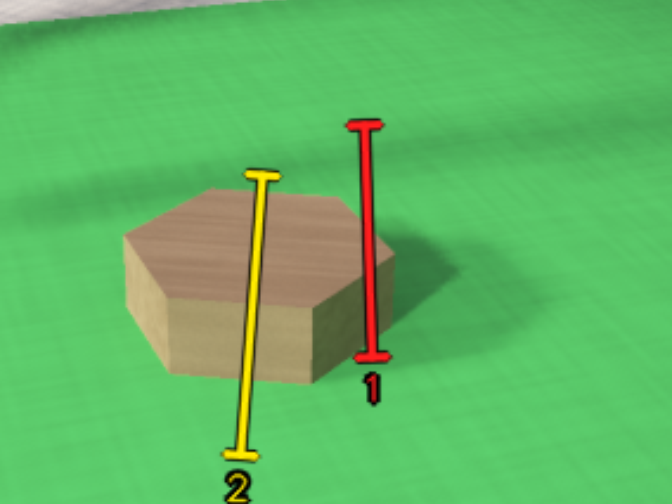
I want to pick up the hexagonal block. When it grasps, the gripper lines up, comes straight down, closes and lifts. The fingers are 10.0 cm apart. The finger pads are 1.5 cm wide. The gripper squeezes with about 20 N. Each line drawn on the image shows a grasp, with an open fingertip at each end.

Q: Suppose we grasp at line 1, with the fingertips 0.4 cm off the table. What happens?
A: A finger catches its edge, and pushes it aside.
